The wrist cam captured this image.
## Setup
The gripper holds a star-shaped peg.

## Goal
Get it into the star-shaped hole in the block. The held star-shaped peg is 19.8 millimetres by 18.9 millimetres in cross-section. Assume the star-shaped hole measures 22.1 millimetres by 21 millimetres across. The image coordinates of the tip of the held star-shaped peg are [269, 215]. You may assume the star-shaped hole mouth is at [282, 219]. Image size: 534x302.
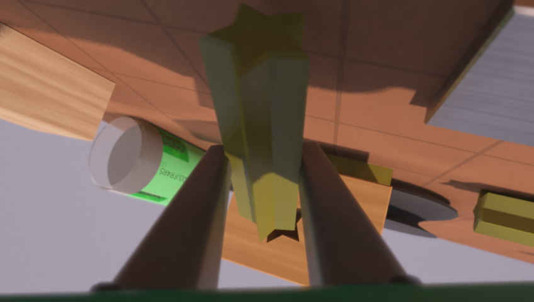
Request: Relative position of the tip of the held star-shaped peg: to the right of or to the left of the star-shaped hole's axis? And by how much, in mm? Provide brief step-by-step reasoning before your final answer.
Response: Tip at [269, 215], star-shaped hole at [282, 219]
Gap along the axis ≈ 25.1 mm
Pushed straight in, it lands at [281, 220]
Its miss has a component of 0.3 px left
Scale that way ≈ 2.37 px/mm
Offset = 0.3 / 2.37 = 0.1 mm
Answer: Left, 0.1 mm
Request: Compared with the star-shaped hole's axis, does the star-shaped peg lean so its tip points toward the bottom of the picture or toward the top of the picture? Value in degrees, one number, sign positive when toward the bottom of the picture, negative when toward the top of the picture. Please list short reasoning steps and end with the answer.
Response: Tip at [269, 215]
50 mm back along its center line: [264, 131]
If it were straight, that would be at [223, 196]
The difference has a component of 66.2 px toward the top of the picture
At about 4.27 px/mm, that's 66.2 / 4.27 = 15.5 mm
Its tail end leans asin(15.5 / 50) = 18° that way, so its tip points toward the bottom of the picture
Answer: +18
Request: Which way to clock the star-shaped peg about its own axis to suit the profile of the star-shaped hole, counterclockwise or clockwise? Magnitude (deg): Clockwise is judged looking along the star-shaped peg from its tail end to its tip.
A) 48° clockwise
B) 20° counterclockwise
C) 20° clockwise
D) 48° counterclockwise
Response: C
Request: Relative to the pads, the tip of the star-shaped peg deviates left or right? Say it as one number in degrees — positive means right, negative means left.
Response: 0
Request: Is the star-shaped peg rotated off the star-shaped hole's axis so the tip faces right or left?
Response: Left
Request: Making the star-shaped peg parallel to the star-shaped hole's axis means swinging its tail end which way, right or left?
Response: Left
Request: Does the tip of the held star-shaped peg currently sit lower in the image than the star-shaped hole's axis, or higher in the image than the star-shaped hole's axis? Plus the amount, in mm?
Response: Lower, 0.4 mm
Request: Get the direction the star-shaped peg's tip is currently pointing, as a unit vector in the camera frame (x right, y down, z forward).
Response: [0.03, 0.54, 0.84]
